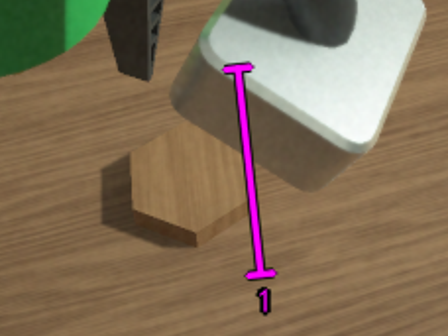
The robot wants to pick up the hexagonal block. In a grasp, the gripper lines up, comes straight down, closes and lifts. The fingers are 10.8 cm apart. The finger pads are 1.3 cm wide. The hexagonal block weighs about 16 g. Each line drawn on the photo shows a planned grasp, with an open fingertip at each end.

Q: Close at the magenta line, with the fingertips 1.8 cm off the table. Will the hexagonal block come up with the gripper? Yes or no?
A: No
